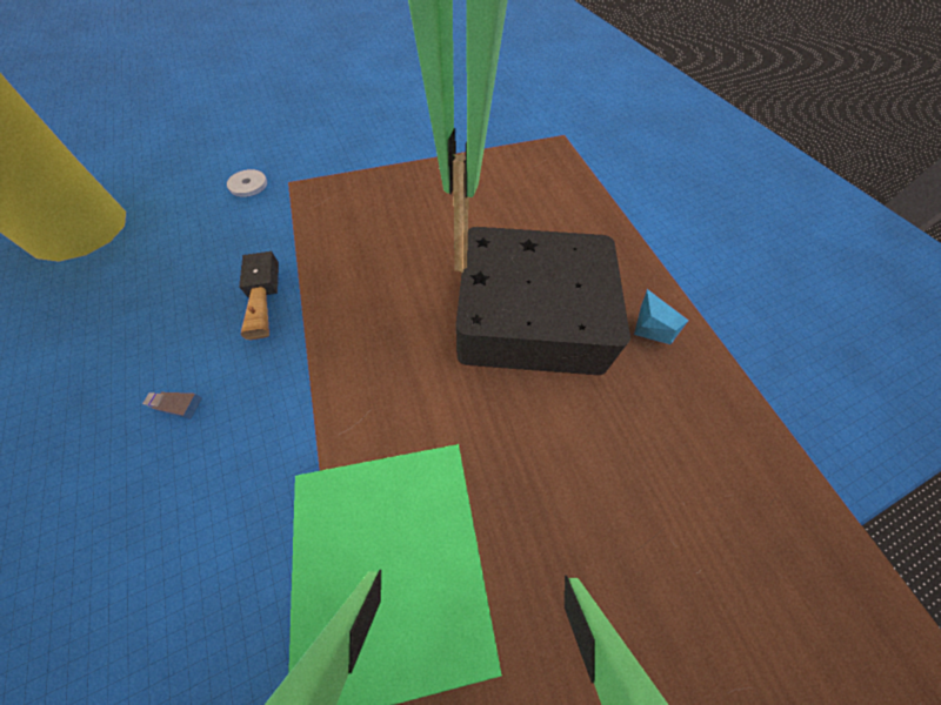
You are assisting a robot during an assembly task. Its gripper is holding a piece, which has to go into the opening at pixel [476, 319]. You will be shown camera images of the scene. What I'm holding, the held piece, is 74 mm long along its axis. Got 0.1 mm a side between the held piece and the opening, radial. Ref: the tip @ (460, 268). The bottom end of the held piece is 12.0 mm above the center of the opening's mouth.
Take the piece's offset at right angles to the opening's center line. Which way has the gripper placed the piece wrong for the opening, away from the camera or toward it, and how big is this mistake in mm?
Away from the camera, 31.5 mm.
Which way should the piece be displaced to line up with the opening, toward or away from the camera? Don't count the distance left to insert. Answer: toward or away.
toward
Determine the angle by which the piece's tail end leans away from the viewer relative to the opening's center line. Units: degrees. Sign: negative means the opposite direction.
-1
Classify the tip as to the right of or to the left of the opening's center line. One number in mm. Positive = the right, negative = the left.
-11.1
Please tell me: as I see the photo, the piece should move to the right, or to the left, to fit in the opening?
To the right
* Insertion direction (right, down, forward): [-0.01, 0.49, 0.87]
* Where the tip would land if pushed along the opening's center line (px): (460, 280)
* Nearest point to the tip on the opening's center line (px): (477, 308)
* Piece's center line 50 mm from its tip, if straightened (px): (459, 200)
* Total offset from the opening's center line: 33.4 mm
